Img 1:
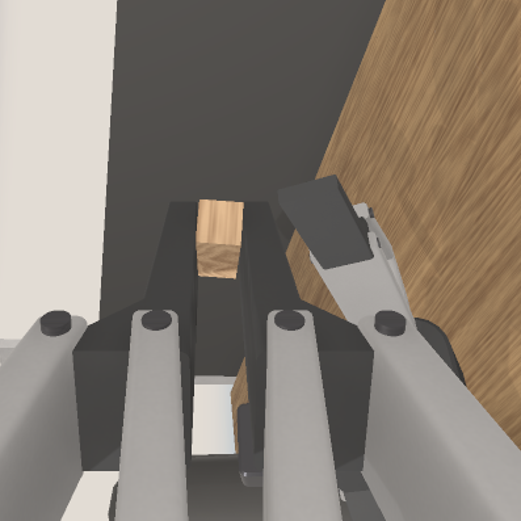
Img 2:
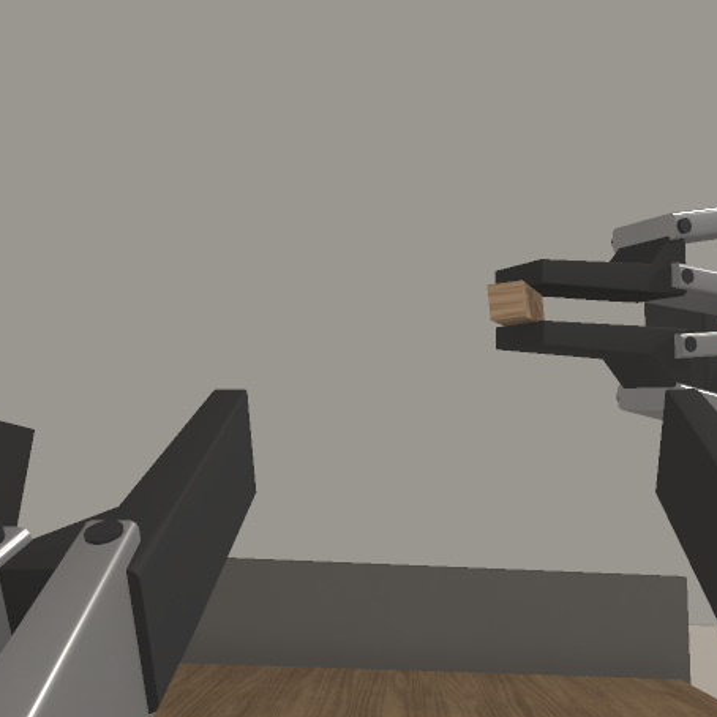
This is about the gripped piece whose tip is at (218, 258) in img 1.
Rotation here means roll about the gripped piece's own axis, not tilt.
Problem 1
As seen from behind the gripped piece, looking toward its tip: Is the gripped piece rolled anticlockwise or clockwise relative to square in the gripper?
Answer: clockwise
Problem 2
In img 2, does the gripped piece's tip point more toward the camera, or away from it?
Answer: toward
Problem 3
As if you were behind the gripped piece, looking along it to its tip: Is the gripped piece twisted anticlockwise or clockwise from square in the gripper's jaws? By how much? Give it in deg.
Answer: clockwise, 4 degrees
